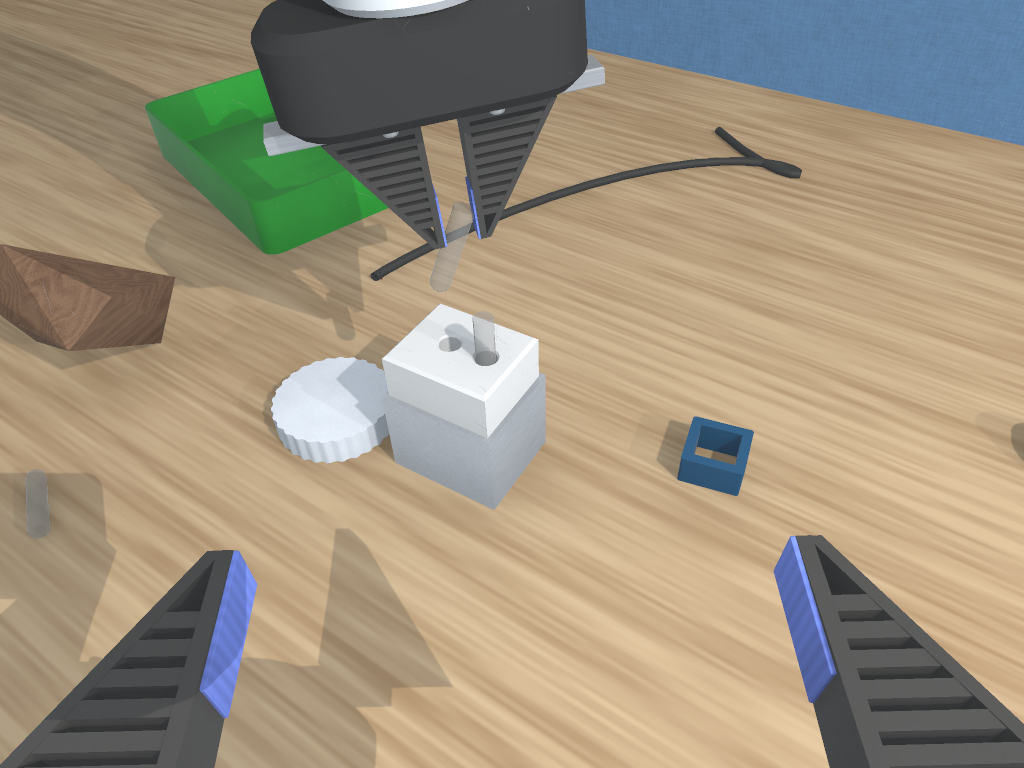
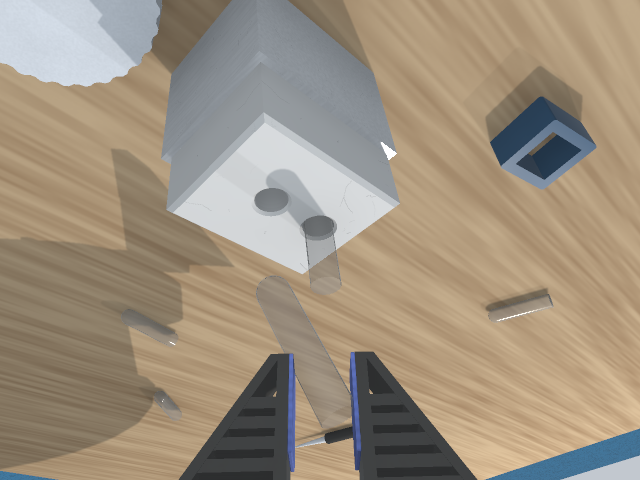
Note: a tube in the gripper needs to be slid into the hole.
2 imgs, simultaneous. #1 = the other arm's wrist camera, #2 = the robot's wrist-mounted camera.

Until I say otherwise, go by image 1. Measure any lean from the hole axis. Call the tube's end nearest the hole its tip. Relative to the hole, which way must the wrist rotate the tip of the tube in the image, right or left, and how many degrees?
Right, 20.7 degrees

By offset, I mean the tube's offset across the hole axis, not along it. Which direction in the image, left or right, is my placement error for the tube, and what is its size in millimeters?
Left, 2.4 mm

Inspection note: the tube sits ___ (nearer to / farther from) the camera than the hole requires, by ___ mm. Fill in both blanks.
Farther from, 1.3 mm

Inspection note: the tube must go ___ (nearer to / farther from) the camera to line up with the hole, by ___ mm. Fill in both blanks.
Nearer to, 1.3 mm

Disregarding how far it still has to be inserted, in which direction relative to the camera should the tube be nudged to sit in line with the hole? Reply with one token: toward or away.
toward
